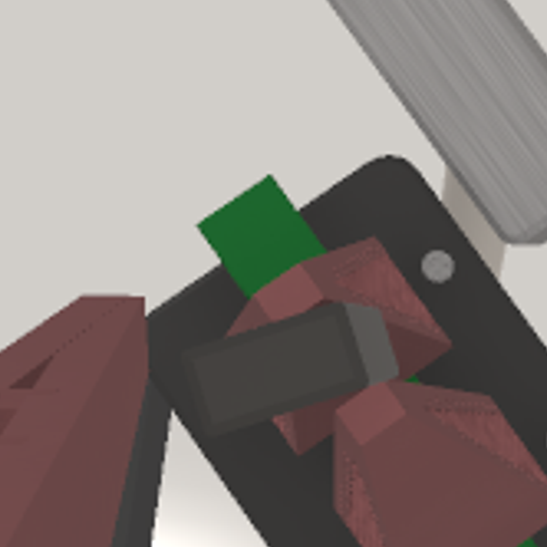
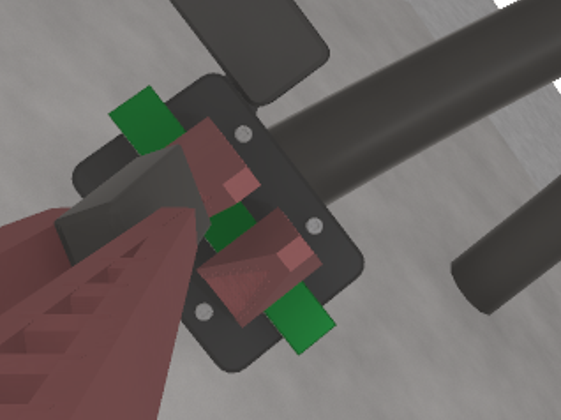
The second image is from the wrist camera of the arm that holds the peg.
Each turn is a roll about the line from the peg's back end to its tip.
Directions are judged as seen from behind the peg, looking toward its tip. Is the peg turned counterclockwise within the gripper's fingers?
Yes
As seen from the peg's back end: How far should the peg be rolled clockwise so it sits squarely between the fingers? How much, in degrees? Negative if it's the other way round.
18
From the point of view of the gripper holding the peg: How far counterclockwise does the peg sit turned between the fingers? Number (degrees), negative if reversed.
18
